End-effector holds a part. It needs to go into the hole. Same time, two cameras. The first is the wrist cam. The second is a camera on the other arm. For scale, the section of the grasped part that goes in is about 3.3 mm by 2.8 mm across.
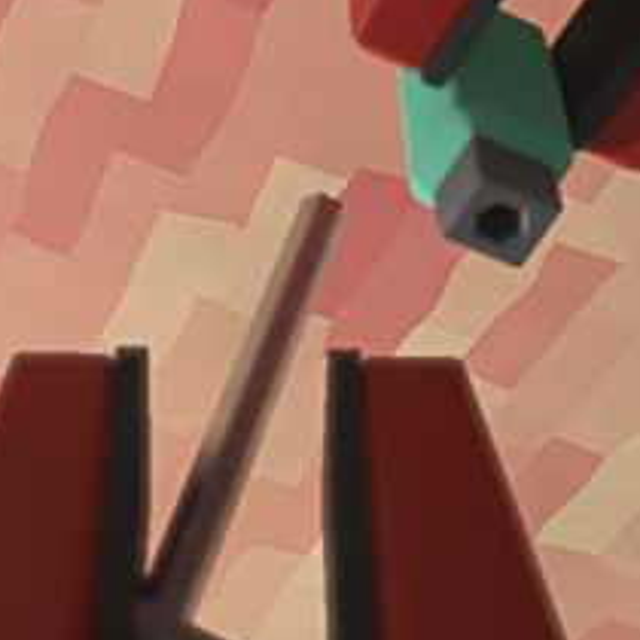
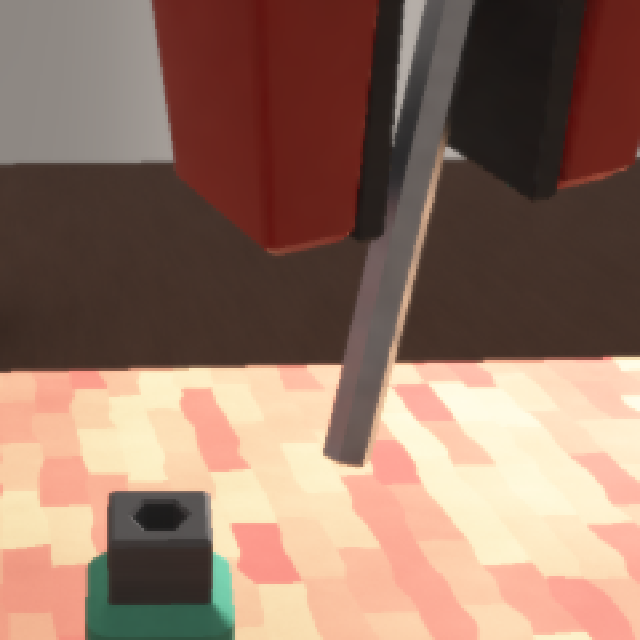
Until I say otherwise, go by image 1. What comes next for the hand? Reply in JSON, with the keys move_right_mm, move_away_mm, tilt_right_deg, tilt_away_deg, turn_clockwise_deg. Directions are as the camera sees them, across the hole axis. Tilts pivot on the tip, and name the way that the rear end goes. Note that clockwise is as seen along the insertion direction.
{"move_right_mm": 11.6, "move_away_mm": 4.5, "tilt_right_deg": 18, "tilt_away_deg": -7, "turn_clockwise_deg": 2}
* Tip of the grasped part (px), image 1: [324, 207]
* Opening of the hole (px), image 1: [500, 224]
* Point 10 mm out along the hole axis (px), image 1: [516, 316]
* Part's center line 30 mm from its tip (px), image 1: [179, 574]
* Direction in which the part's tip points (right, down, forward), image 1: [0.29, -0.65, 0.70]
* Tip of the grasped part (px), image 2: [345, 460]
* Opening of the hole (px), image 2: [159, 514]
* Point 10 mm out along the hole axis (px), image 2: [159, 380]
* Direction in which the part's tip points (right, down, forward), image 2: [-0.18, 0.93, 0.32]
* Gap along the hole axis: 0.0022 m
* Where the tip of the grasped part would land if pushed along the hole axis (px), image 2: [343, 488]
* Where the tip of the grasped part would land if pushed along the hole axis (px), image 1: [324, 188]
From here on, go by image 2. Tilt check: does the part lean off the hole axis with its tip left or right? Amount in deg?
Left, 9°
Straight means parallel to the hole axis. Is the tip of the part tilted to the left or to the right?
The tip is tilted to the left.
